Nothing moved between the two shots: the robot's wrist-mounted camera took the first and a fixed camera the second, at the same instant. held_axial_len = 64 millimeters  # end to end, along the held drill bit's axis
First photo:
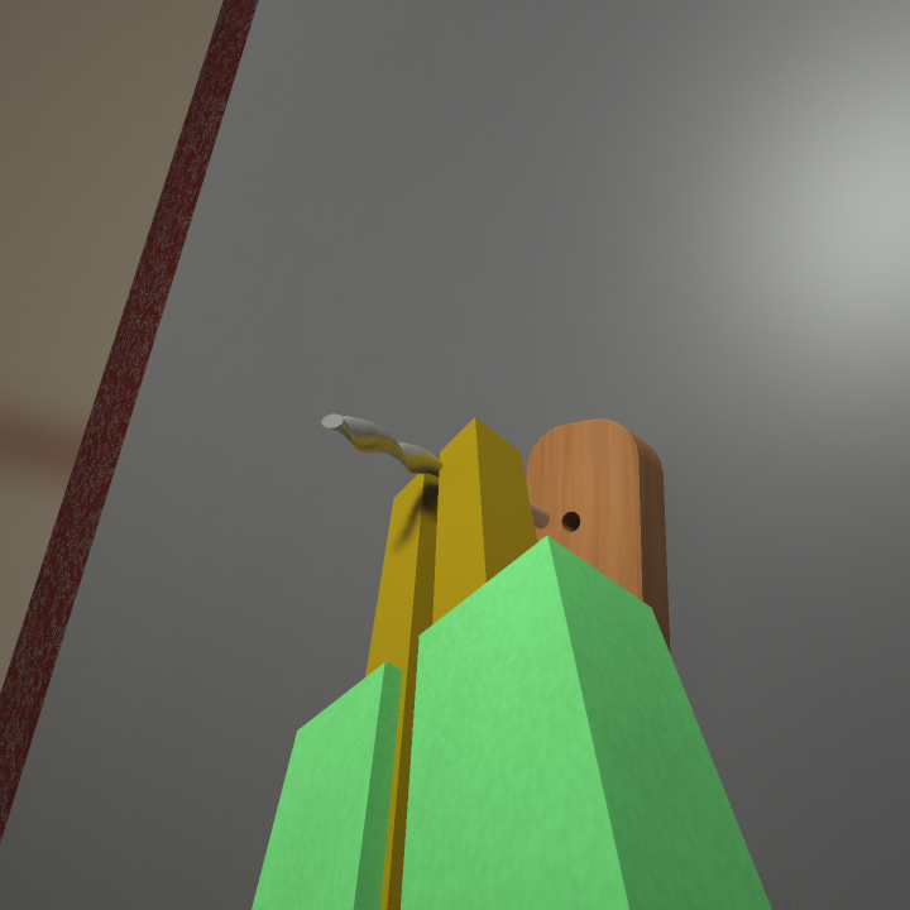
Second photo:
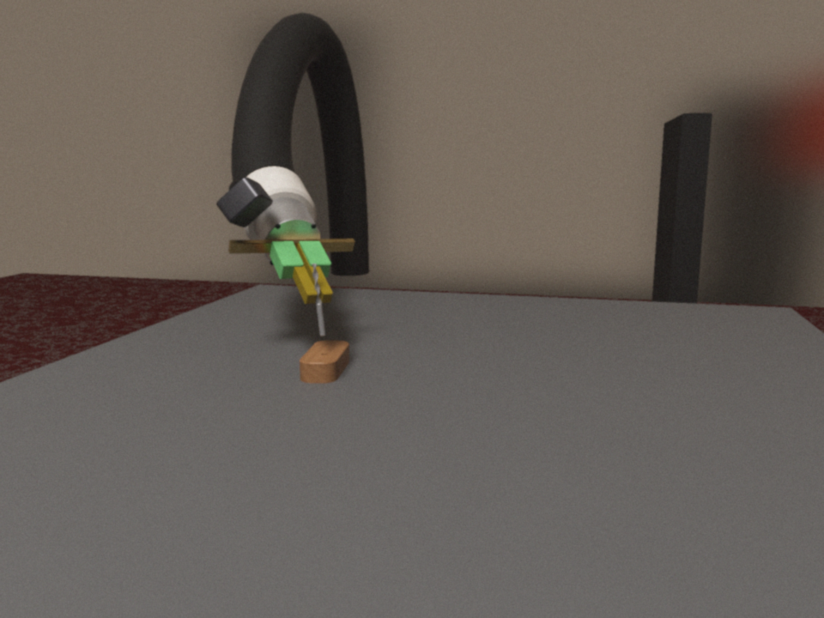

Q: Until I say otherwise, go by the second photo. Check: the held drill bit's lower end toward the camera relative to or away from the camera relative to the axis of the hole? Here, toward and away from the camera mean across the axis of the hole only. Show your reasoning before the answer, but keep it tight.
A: The second photo: leading end at (322, 335), hole at (324, 354)
The first photo: leading end at (541, 519), hole at (571, 521)
Let g be the gap along the axis, d the offset away from the second photo's camera, and s the offset to the right in the second photo
s ≈ -0.7 mm
In the second photo it looks 16.3 mm out along the axis: 0.96 g + 0.27 d = 16.3
In the first photo it looks 1.6 mm across the axis (down is positive): 0.85 d + 0.53 s = 1.6
Solving: g = 16.3 mm, d = 2.3 mm
So: Away
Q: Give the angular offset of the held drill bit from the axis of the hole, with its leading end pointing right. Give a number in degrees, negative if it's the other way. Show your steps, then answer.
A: Leading end at (322, 335)
50 mm back along its center line: (315, 279)
If it were straight, that would be at (321, 278)
The difference has a component of 5.2 px left
At about 1.18 px/mm, that's 5.2 / 1.18 = 4.4 mm
Its rear end leans asin(4.4 / 50) = 5° that way, so its leading end points right
So: +5
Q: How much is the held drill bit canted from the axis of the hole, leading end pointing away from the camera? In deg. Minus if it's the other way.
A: +2
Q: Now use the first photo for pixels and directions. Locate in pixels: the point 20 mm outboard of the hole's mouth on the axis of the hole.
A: (528, 507)
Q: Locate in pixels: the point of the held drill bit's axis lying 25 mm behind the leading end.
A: (483, 491)
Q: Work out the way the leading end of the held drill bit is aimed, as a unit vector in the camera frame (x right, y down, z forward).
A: [0.58, 0.31, 0.75]
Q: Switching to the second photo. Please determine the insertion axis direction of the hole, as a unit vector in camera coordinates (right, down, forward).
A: [0.00, 0.98, 0.21]
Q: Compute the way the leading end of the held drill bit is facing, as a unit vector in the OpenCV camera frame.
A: [0.09, 0.97, 0.24]
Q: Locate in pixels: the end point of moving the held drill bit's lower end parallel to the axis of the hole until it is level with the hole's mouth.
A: (323, 353)
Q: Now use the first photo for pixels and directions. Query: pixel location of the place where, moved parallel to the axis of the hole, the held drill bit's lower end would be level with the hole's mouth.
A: (575, 529)
